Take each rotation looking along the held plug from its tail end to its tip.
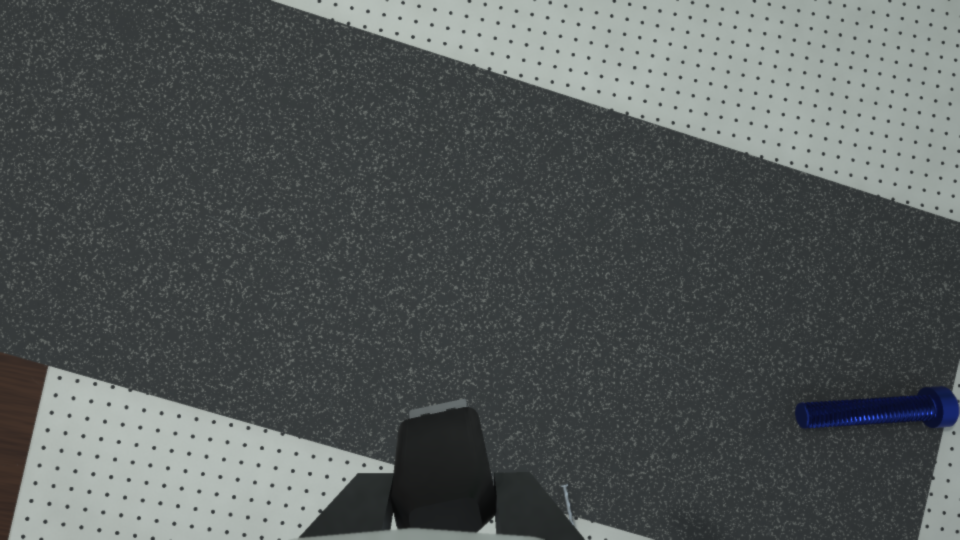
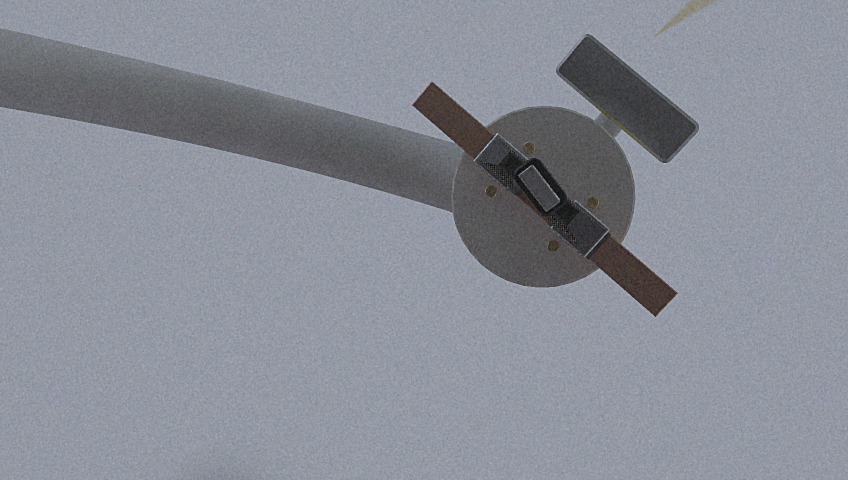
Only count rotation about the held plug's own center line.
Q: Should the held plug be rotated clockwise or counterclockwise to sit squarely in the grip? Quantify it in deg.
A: 11 degrees clockwise
